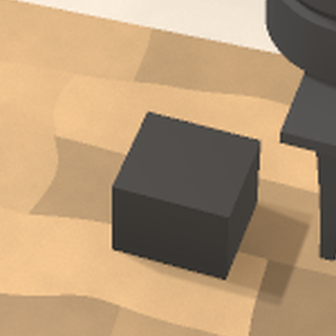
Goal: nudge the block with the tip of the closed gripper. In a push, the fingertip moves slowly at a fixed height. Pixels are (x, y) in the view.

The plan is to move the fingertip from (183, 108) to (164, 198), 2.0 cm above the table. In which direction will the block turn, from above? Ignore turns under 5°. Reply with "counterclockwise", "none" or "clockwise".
counterclockwise
